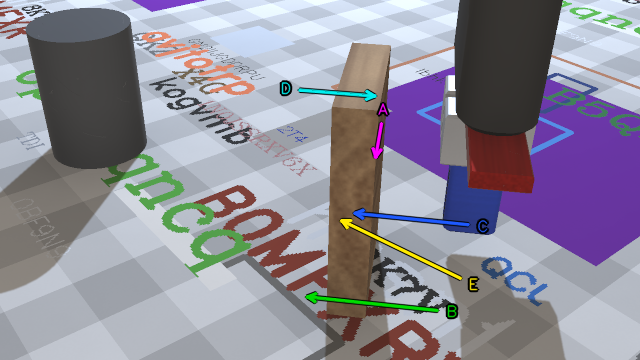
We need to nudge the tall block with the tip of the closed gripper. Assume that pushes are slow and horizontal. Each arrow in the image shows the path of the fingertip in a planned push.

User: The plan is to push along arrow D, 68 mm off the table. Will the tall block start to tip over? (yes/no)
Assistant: yes
